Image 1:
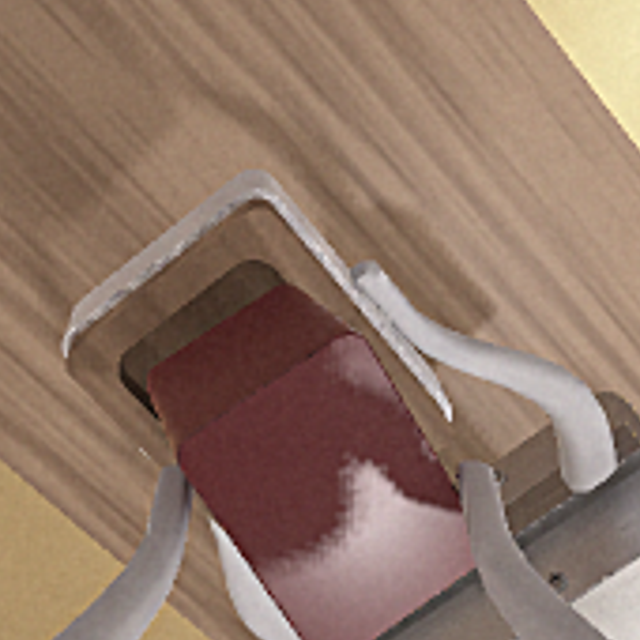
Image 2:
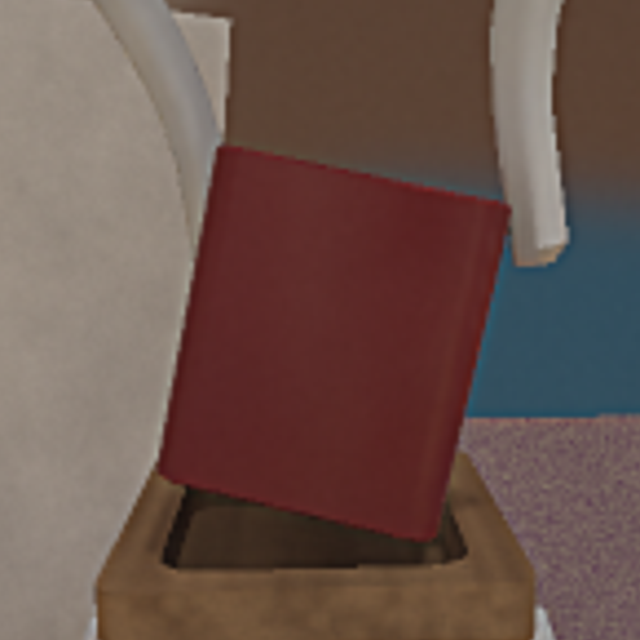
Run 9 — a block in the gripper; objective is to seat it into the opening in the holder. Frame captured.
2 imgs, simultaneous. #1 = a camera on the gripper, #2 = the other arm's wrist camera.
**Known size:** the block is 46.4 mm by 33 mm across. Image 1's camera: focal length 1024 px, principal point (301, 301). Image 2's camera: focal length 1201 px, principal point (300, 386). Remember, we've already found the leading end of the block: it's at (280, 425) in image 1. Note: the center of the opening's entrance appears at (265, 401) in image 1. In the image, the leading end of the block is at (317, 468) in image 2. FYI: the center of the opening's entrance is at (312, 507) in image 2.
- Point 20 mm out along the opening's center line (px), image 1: (271, 453)
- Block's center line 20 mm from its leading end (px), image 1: (309, 463)
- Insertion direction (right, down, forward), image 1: [-0.09, -0.36, 0.93]
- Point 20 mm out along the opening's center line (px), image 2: (308, 358)
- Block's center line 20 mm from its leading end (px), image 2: (349, 317)
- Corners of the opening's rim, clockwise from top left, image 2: (193, 466), (429, 459), (474, 564), (154, 573)
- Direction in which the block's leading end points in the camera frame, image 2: [-0.20, 0.96, 0.17]
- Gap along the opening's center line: 6.1 mm
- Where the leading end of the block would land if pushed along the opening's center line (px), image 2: (318, 514)
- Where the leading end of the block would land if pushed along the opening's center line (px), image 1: (278, 410)
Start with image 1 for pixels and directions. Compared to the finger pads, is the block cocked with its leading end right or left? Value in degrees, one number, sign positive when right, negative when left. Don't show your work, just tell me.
-16.3
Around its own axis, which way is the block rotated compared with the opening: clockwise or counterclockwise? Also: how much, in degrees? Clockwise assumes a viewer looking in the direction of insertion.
8.6° clockwise
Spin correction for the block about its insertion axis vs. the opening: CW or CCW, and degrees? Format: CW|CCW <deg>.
CCW 8.6
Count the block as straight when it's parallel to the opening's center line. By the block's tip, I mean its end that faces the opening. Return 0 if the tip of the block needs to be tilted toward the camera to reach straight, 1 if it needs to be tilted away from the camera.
0
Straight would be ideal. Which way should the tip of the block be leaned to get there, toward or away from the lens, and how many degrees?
Toward the lens, 7.2°
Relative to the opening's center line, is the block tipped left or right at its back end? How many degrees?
11.1° right
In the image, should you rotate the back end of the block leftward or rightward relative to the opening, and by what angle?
Leftward, 11.1°
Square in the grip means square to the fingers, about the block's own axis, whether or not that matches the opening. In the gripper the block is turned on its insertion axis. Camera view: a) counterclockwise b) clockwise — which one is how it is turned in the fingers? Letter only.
a
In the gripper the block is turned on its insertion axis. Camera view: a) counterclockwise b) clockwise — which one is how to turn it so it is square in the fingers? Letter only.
b
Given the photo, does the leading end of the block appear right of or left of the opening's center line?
Right
